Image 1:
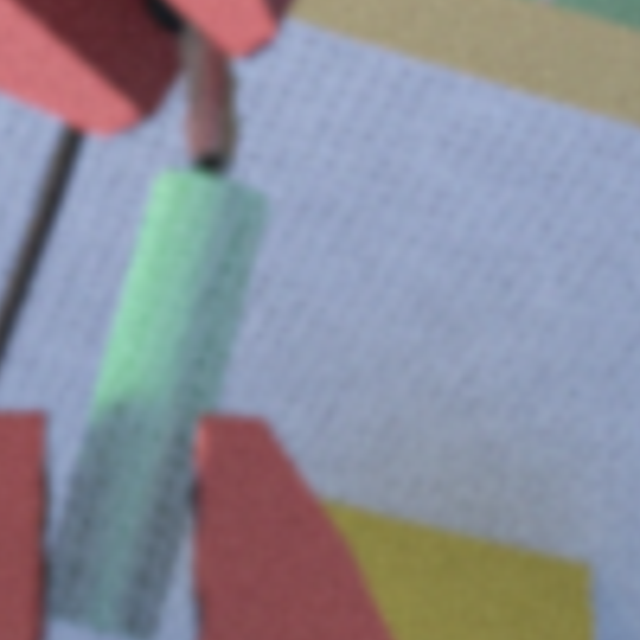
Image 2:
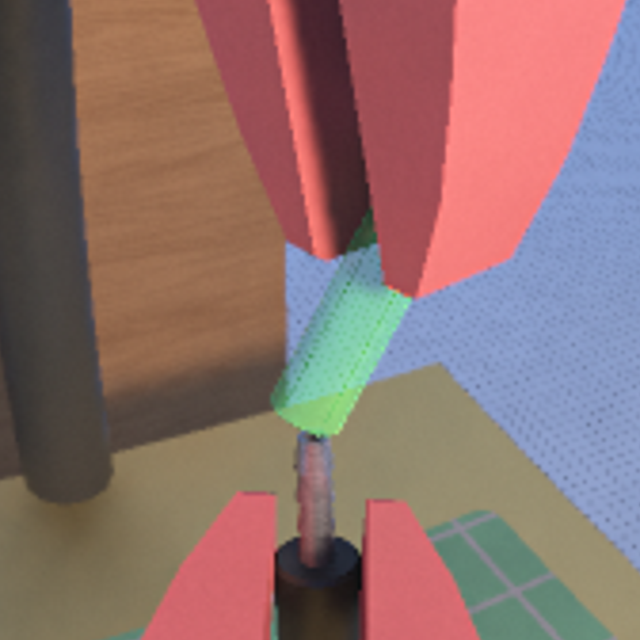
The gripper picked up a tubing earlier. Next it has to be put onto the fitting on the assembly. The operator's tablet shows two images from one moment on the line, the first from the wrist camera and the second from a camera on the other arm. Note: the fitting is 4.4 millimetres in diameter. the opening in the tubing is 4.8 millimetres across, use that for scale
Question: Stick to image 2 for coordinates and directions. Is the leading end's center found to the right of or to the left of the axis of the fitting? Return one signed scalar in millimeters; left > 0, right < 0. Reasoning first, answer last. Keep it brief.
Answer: Leading end at (304, 415), fitting at (313, 436)
Gap along the axis ≈ 3.1 mm
Pushed straight on, it lands at (305, 439)
Its miss has a component of 8.3 px left
Scale that way ≈ 9.3 px/mm
Offset = 8.3 / 9.3 = 0.9 mm
Answer: 0.9
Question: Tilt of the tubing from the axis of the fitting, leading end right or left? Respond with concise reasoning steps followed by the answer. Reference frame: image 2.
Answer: Leading end at (304, 415)
10 mm back along its center line: (345, 338)
If it were straight, that would be at (301, 332)
The difference has a component of 43.4 px right
At about 9.7 px/mm, that's 43.4 / 9.7 = 4.5 mm
Its rear end leans asin(4.5 / 10) = 27° that way, so its leading end points left
Answer: left
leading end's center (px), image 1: (214, 188)
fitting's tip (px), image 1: (212, 164)
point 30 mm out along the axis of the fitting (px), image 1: (221, 522)
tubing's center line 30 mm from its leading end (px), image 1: (104, 591)
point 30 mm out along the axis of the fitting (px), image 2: (307, 176)
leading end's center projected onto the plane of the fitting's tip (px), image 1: (213, 155)
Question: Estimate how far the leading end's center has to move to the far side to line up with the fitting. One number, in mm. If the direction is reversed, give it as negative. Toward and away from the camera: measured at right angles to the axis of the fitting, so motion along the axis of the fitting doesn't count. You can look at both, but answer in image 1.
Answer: 1.1
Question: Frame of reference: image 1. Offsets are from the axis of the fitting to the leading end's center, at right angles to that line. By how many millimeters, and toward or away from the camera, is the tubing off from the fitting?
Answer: 1.1 mm toward the camera.
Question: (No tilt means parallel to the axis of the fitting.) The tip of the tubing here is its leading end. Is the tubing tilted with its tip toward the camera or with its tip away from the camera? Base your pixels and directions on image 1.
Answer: It's tilted 22° with its tip toward the camera.
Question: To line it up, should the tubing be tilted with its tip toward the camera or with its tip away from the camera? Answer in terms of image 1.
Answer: Tilt it 22° with its tip away from the camera.
